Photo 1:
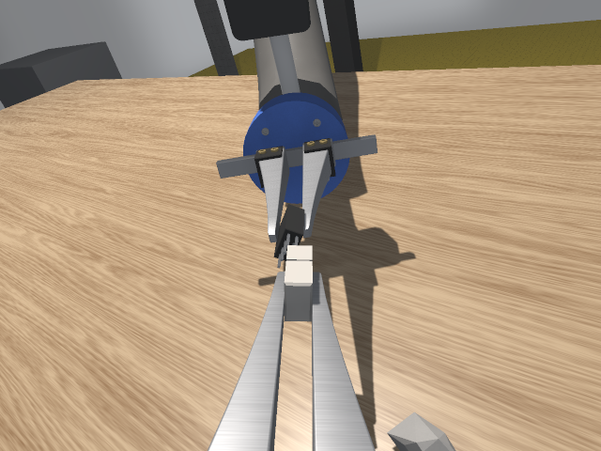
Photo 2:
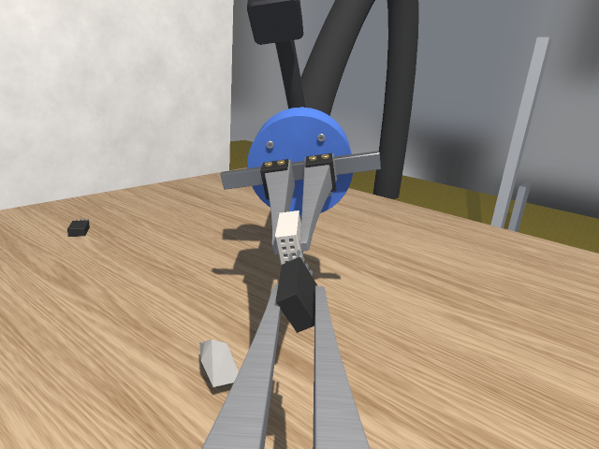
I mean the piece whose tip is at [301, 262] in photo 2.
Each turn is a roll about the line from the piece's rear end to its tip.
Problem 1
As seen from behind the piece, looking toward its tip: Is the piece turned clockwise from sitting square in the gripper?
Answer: No

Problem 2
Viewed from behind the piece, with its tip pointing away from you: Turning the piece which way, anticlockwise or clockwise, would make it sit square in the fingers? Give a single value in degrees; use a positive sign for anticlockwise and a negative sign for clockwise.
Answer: -30
